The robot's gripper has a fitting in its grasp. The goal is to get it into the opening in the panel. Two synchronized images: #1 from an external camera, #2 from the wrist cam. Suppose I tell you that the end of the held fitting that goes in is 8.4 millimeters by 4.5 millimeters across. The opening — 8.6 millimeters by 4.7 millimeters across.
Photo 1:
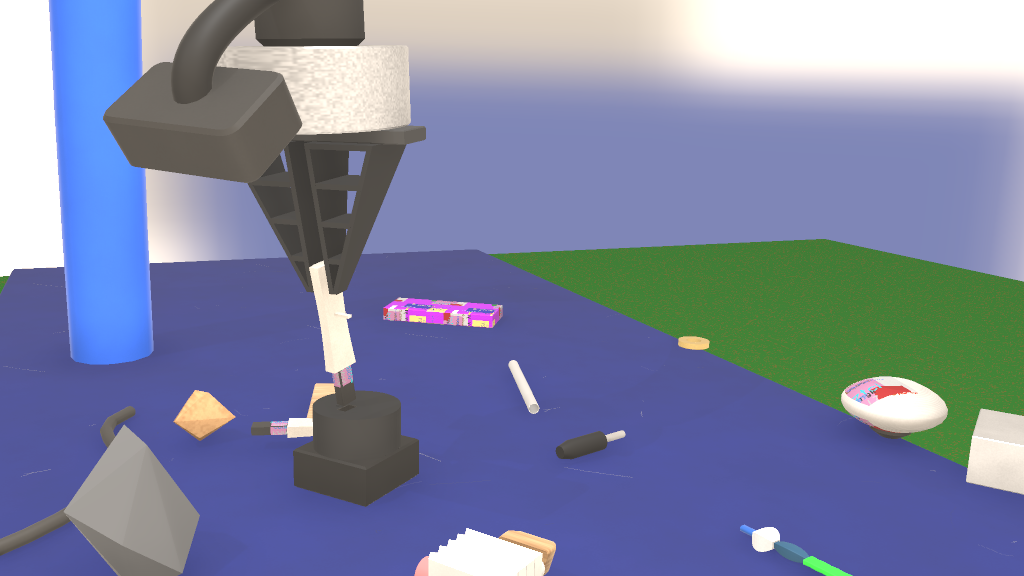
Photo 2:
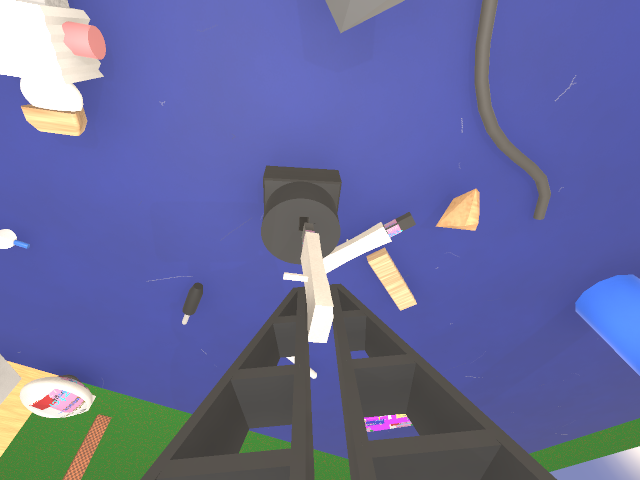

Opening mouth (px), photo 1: (347, 407)
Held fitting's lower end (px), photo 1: (346, 401)
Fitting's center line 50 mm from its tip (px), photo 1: (330, 305)
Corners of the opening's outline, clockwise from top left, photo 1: (337, 409), (348, 404), (356, 406), (345, 411)
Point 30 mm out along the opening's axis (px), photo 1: (346, 347)
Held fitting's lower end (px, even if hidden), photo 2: (307, 230)
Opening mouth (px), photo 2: (303, 224)
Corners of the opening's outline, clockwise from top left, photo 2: (299, 217), (308, 217), (307, 231), (299, 231)
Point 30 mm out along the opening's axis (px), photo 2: (304, 261)
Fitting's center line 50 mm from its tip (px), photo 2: (315, 284)
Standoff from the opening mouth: 2 mm
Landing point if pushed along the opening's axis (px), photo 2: (307, 227)
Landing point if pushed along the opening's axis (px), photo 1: (346, 405)
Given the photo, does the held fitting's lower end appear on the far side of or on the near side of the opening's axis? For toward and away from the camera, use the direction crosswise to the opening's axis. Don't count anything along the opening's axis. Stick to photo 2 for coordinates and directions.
Far side
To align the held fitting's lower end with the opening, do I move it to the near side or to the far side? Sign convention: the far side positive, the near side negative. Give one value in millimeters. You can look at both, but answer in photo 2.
-2
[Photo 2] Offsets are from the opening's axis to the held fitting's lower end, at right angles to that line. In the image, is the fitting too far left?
No
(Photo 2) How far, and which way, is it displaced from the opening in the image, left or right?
2 mm right
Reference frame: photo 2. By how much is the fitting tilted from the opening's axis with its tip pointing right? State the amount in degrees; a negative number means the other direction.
-2.5
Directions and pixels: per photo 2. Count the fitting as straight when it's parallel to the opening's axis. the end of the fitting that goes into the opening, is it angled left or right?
left
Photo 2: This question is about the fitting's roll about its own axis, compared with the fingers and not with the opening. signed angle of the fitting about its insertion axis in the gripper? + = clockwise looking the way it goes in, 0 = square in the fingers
+14.8°
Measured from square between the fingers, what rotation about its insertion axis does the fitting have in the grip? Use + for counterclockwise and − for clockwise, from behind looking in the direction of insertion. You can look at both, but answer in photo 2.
-14.8°
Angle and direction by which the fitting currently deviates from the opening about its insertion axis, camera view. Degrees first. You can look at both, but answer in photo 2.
7.1° clockwise
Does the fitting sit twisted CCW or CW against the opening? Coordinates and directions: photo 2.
It sits twisted 7.1° CW.
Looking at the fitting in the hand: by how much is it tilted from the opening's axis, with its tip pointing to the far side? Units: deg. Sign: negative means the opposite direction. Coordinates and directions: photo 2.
10.3
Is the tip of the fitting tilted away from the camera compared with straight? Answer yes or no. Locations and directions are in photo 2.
yes
